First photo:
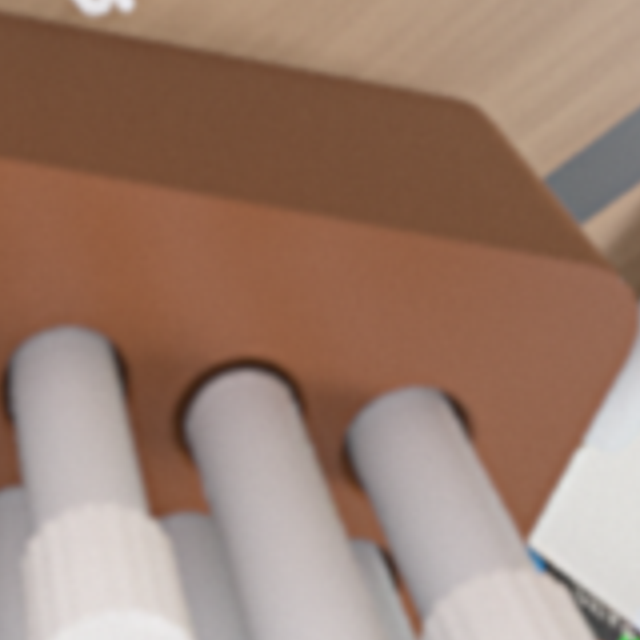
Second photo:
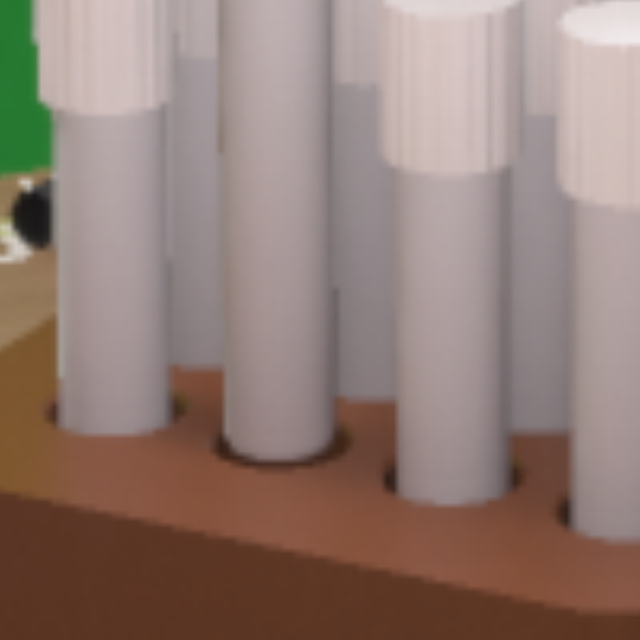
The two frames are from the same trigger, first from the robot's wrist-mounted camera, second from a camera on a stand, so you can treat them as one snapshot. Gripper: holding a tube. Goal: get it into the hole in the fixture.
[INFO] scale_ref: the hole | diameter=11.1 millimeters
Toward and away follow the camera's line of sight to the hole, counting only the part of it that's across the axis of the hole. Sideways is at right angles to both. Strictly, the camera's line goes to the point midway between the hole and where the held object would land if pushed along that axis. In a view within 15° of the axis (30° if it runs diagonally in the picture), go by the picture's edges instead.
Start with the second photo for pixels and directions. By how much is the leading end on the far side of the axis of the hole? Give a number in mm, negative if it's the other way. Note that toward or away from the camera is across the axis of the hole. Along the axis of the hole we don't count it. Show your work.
The second photo: leading end at [280, 440], hole at [281, 439]
The first photo: leading end at [238, 415], hole at [238, 419]
Let g be the gap along the axis, d the offset away from the second photo's camera, and s the offset to the right in the second photo
s ≈ -0.1 mm
In the second photo it looks -0.1 mm out along the axis: 0.92 g + 0.4 d = -0.1
In the first photo it looks -0.3 mm out along the axis: 0.51 g + 0.85 d - 0.07 s = -0.3
Solving: g = 0.1 mm, d = -0.4 mm
=> -0.4
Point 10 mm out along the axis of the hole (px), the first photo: [257, 478]
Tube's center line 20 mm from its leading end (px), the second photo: [276, 210]
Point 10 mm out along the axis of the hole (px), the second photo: [280, 325]
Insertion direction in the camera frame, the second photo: [-0.02, 0.96, 0.26]
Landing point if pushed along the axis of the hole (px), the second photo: [280, 442]
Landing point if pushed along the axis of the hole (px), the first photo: [238, 414]
